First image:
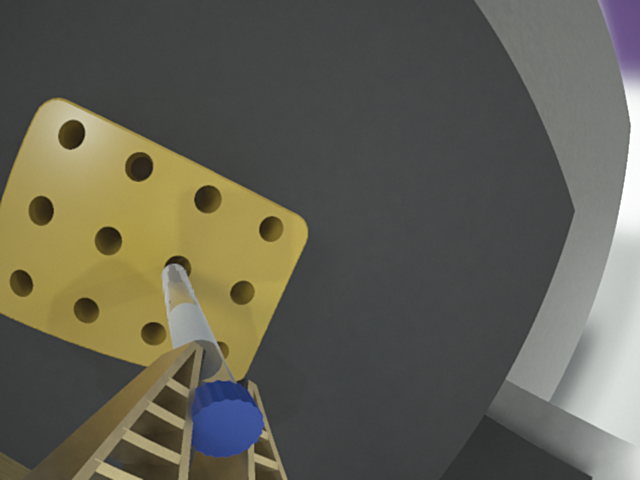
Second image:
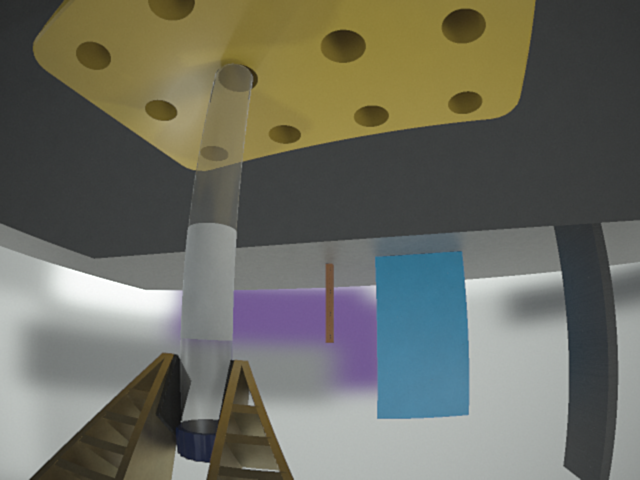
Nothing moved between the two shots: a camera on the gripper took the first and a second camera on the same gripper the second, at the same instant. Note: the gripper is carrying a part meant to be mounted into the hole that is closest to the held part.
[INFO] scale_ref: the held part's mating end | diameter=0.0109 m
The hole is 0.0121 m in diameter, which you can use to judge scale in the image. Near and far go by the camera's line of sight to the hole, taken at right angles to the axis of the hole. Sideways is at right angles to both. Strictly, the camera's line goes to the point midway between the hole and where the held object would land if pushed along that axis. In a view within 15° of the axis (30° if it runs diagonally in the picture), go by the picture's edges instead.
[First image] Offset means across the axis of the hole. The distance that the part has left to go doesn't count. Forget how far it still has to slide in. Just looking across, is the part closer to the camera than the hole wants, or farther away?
farther away

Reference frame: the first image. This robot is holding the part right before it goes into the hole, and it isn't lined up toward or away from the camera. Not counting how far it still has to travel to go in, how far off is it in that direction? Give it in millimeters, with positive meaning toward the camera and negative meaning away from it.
-1.8 mm

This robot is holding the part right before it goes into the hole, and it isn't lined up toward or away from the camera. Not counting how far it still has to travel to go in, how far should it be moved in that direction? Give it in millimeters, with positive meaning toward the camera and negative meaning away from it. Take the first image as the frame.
+1.8 mm

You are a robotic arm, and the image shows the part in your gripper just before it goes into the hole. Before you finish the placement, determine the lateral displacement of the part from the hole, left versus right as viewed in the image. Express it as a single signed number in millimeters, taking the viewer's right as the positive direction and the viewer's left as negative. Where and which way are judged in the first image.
-2.5 mm

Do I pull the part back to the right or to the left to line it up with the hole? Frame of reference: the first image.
right

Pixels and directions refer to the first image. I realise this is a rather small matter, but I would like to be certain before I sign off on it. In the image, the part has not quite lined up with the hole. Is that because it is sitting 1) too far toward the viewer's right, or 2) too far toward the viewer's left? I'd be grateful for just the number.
2
